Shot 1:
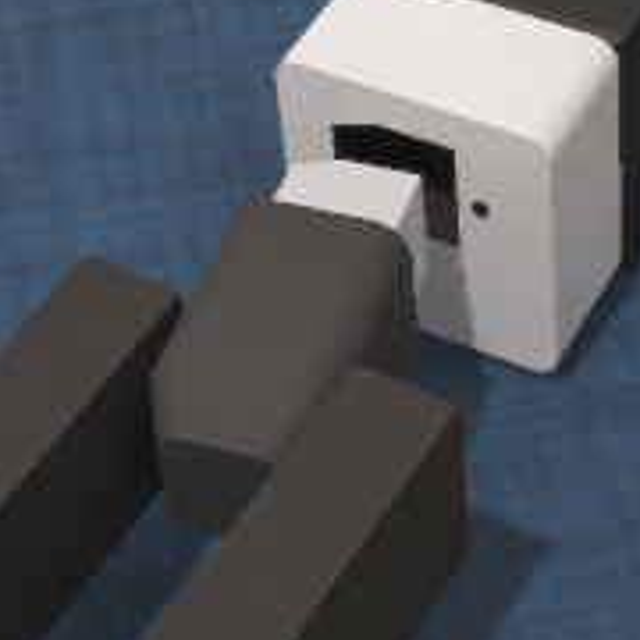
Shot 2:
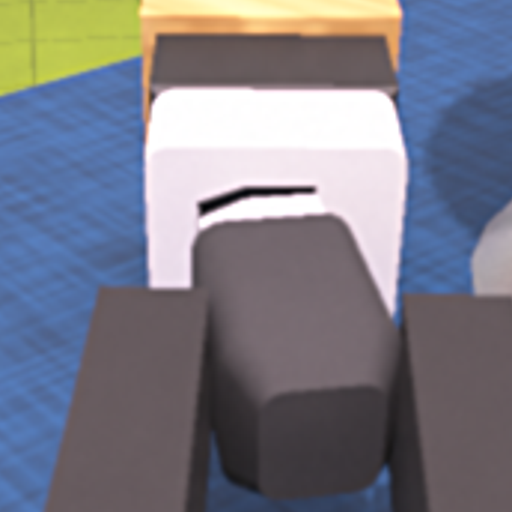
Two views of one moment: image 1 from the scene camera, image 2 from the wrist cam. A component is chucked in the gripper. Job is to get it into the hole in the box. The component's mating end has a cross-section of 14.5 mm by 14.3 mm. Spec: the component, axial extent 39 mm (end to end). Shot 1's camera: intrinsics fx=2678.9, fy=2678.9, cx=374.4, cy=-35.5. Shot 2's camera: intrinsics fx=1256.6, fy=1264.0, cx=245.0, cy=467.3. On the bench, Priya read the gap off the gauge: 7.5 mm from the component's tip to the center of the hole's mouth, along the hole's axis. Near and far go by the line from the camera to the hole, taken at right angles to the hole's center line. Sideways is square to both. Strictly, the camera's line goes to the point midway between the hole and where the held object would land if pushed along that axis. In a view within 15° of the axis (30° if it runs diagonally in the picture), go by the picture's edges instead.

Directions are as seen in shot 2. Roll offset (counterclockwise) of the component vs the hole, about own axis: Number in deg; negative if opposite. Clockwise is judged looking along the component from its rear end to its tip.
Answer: +0.1
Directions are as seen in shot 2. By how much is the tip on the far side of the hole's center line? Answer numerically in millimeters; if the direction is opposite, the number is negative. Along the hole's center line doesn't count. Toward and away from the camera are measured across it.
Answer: -2.4
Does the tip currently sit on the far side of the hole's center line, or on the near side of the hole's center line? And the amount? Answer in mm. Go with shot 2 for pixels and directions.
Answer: near side, 2.4 mm
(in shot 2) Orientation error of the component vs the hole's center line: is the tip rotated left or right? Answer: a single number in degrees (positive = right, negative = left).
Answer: -9.0
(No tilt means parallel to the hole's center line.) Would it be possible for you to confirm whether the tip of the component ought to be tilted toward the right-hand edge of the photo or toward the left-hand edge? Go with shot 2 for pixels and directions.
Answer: It ought to be tilted toward the right-hand edge.
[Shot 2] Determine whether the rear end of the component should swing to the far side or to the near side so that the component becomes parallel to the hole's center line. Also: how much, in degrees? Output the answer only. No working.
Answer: near side, 1.1°
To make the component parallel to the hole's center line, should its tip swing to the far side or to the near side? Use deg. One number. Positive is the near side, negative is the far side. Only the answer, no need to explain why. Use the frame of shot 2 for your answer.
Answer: -1.1
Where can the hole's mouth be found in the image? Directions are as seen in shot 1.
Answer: [395, 178]
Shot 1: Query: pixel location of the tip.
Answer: [360, 208]
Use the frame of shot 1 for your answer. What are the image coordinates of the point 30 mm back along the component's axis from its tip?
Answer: [258, 422]
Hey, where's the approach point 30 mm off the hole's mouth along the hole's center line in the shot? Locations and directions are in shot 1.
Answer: [256, 369]
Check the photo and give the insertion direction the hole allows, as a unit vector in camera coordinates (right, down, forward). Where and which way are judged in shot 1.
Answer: [0.47, -0.59, 0.65]
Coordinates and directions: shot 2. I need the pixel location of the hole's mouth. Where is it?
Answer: [255, 238]
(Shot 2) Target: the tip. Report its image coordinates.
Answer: [256, 250]
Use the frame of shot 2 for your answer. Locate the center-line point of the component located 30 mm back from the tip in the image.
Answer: [304, 391]
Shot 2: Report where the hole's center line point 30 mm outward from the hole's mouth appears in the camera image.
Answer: [258, 368]
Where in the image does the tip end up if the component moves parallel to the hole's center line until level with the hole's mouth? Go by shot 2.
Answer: [256, 222]
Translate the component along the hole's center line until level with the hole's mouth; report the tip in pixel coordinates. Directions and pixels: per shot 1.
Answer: [394, 163]
